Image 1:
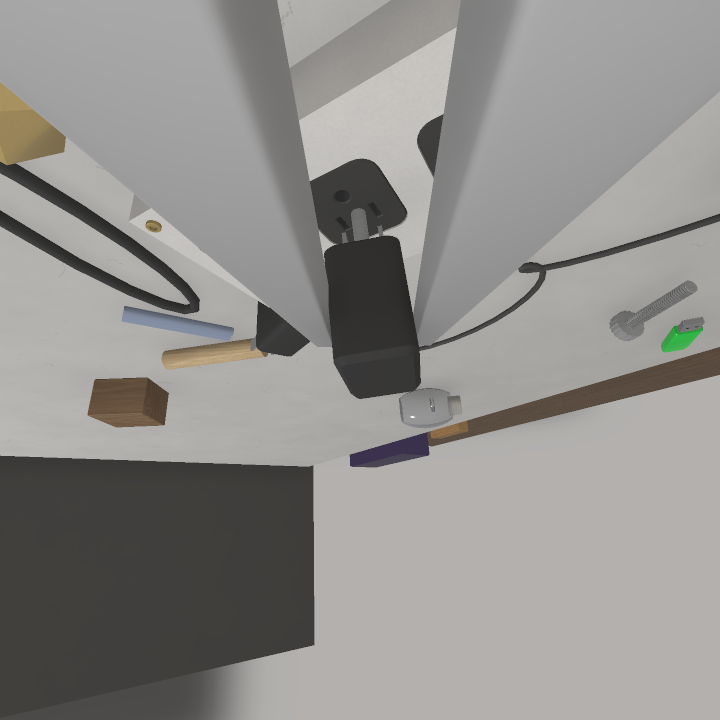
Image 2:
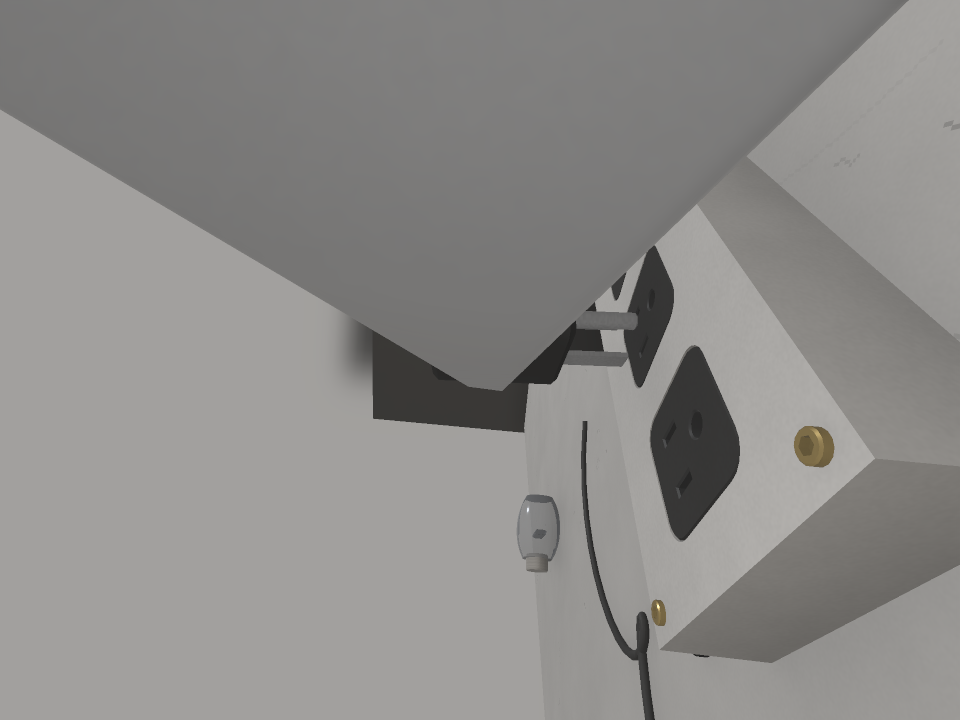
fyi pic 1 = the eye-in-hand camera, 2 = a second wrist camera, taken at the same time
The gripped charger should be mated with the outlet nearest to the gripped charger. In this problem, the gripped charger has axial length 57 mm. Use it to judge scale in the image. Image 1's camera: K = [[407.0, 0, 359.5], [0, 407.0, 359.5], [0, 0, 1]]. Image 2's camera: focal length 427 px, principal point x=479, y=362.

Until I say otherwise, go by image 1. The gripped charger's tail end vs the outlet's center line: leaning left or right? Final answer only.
right

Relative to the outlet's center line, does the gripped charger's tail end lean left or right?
right

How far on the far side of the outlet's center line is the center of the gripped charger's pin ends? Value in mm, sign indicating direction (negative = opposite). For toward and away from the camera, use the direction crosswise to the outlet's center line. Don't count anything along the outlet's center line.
5

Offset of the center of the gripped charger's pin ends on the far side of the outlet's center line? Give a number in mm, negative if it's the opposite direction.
5

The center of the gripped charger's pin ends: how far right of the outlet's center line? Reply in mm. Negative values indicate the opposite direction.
3

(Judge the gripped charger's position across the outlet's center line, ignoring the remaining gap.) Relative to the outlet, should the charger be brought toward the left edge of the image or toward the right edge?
It should be brought toward the left edge.

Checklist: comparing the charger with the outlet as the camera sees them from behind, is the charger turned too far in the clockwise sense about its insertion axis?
Yes

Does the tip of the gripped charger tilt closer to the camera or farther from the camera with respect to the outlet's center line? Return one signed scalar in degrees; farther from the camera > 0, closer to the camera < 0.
1
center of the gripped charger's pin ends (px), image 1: x=360, y=224
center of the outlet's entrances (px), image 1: x=351, y=208
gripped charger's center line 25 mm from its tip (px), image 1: x=369, y=285
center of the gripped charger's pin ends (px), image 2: x=628, y=332
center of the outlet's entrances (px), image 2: x=644, y=317
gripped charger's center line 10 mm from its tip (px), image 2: x=594, y=331
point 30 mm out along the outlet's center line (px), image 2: x=537, y=308
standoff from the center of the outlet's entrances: 3 mm
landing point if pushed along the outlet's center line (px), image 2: x=639, y=333
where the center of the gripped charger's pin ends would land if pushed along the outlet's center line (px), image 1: x=360, y=217
